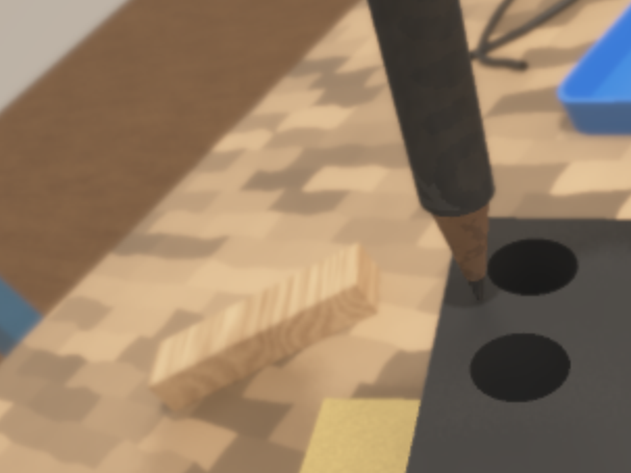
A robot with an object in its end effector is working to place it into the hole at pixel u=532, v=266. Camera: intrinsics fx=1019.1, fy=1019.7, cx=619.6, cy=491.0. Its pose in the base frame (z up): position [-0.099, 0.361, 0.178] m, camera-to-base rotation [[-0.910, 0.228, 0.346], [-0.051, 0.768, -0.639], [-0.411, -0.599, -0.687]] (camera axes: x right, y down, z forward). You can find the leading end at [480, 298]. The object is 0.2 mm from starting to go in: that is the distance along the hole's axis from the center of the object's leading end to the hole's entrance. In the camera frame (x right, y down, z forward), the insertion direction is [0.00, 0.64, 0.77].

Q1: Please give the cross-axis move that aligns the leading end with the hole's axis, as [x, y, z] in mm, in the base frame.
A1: [-5.2, -6.6, -2.3]
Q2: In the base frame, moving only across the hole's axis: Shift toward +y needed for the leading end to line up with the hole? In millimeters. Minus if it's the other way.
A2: -6.6
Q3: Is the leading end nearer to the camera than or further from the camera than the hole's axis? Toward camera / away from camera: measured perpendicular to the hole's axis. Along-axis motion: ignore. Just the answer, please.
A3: nearer
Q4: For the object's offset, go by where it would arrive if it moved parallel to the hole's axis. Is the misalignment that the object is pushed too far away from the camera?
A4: No
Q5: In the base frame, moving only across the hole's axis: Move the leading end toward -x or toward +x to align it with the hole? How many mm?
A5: 5.2 mm -x
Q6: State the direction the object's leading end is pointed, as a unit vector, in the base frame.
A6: [0.35, -0.02, -0.94]
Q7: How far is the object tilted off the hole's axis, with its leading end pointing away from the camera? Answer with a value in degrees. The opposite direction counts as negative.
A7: +1
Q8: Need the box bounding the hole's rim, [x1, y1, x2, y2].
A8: [486, 238, 578, 295]
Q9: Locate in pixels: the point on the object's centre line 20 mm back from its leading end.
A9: [447, 153]
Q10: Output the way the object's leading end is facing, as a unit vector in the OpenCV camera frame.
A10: [0.07, 0.62, 0.78]
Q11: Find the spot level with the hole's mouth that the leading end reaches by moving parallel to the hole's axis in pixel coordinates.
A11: [480, 299]
